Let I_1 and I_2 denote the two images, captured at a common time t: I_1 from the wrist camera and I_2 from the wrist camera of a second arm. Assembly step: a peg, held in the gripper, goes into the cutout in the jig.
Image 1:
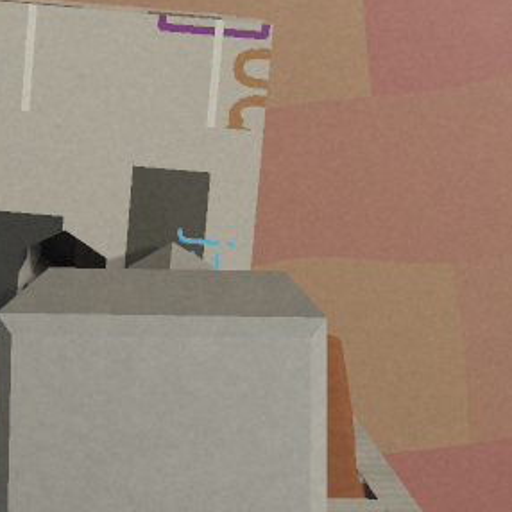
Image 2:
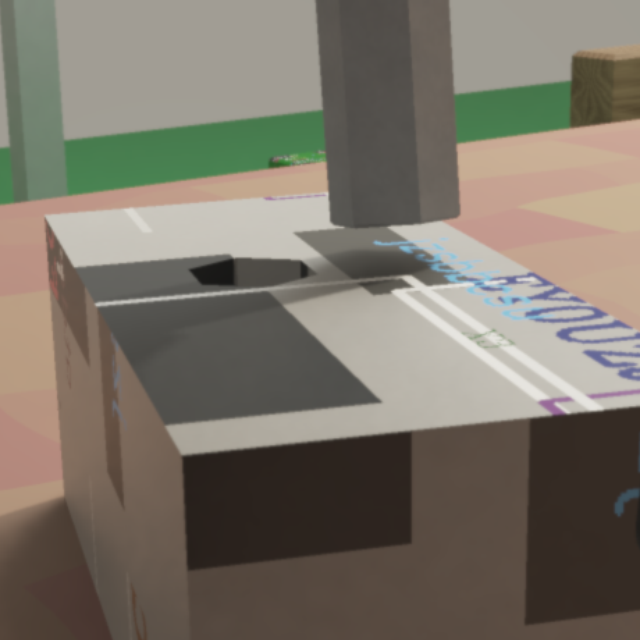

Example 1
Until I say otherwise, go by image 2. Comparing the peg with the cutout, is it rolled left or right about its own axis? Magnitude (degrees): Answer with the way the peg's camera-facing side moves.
4° right

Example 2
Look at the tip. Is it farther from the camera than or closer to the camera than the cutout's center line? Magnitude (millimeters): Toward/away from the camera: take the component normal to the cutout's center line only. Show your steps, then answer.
Image 2: tip at (394, 222), cutout at (252, 271)
Image 1: tip at (171, 291), cutout at (61, 278)
Let g be the gap along the axis, d the offset away from image 2's camera, and s the offset to the right in image 2
s ≈ 14.1 mm
In image 2 it looks 4.4 mm out along the axis: 0.97 g + 0.24 d - 0.01 s = 4.4
In image 1 it looks -3.8 mm out along the axis: 0.27 g - 0.96 d - 0.03 s = -3.8
Solving: g = 3.6 mm, d = 4.5 mm
Answer: 4.5 mm farther

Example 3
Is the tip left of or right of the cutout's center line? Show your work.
Tip at (394, 222), cutout at (252, 271)
Gap along the axis ≈ 3.6 mm
Pushed straight in, it lands at (394, 257)
Its miss has a component of 143.0 px right
Scale that way ≈ 10.16 px/mm
Offset = 143.0 / 10.16 = 14.1 mm
Answer: right

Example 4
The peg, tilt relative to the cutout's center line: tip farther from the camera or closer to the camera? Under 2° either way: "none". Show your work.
If it were straight, the peg would be seen about 78° from end-on
It's seen about 86° from end-on
Its tail end leans 86 - 78 = 8° farther from the camera, so its tip points closer to the camera
Answer: closer
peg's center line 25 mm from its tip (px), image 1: (170, 319)
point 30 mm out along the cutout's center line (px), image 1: (31, 351)
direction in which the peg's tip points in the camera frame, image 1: [0.01, 0.06, 1.00]
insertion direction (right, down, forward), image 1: [0.01, -0.09, 1.00]
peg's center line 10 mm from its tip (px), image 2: (388, 120)
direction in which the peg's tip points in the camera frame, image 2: [0.08, 0.98, 0.16]
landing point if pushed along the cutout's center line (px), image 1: (172, 284)
